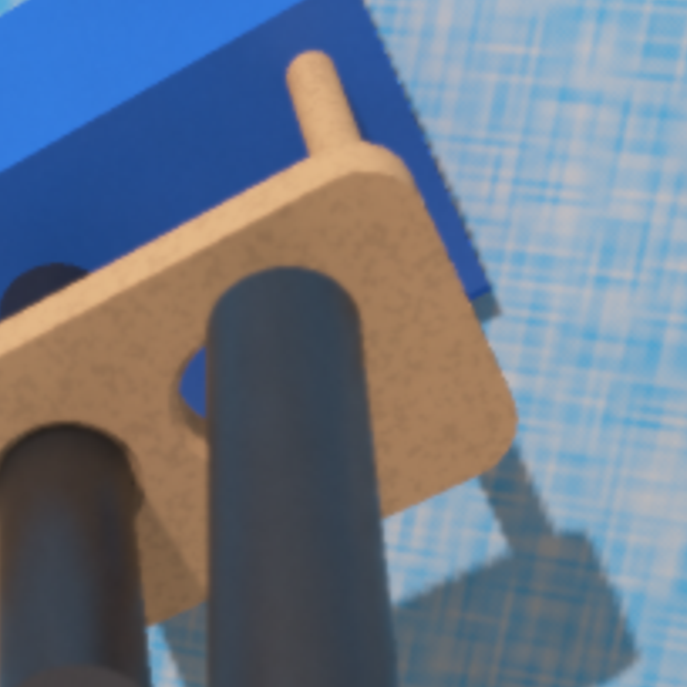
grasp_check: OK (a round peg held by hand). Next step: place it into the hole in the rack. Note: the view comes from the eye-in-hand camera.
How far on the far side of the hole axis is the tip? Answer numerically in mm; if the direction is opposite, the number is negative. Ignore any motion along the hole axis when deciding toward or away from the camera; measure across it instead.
-12

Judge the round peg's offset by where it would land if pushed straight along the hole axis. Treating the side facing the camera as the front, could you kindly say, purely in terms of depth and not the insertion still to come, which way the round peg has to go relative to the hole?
Toward the back

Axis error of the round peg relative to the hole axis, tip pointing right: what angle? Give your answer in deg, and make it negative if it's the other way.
6

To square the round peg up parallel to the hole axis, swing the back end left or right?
Right

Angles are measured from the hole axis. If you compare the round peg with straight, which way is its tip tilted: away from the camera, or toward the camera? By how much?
Toward the camera, 5 degrees

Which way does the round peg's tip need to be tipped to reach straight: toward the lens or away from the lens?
Away from the lens, by 5°.

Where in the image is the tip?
(283, 333)

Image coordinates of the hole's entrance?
(251, 398)

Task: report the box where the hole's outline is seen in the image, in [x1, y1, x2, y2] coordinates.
[179, 333, 324, 459]

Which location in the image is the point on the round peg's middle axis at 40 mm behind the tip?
(301, 660)

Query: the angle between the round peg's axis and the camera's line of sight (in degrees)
35 degrees

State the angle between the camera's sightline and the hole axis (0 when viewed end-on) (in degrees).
31 degrees

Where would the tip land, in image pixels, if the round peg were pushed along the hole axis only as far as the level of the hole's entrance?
(269, 275)
